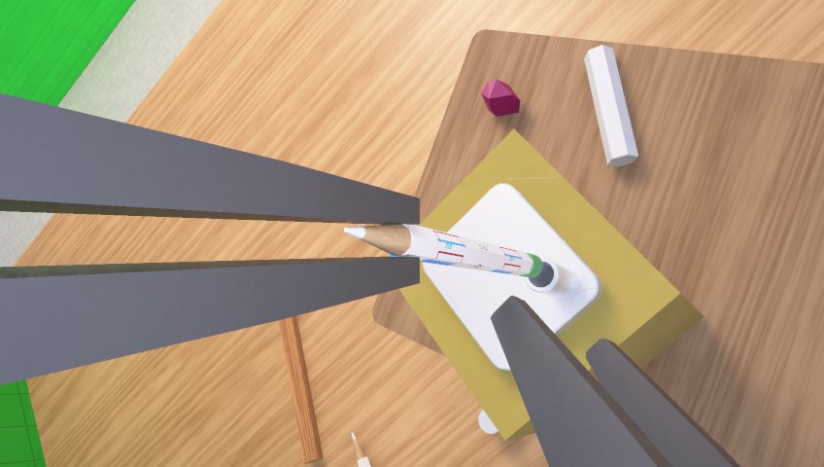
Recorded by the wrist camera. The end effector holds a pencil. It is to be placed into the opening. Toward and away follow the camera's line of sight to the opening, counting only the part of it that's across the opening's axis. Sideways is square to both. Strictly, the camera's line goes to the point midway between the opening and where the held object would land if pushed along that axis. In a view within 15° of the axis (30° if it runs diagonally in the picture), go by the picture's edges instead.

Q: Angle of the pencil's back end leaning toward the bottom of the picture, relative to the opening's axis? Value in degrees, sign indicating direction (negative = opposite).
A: 5
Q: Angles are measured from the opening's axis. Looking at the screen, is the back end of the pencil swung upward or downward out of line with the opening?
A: downward
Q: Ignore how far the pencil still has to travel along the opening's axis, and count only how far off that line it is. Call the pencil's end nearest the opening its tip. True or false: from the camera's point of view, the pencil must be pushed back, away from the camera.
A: False
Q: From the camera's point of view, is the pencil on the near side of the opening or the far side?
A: The far side.
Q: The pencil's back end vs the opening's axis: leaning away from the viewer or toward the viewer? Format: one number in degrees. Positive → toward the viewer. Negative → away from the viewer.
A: 3
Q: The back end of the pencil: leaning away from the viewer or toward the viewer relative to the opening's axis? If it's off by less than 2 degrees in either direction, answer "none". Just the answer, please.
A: Toward
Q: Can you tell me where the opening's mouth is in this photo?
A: (540, 274)
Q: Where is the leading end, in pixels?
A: (532, 266)
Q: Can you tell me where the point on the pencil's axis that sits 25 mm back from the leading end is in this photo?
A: (510, 261)
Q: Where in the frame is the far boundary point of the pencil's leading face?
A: (524, 262)
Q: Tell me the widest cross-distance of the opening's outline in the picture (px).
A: 27
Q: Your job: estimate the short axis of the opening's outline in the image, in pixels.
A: 26
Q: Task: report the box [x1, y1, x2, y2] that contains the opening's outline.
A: [528, 261, 554, 287]
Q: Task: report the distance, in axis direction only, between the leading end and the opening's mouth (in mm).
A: 8.1
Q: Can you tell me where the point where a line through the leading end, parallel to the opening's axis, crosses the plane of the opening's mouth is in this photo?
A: (538, 269)
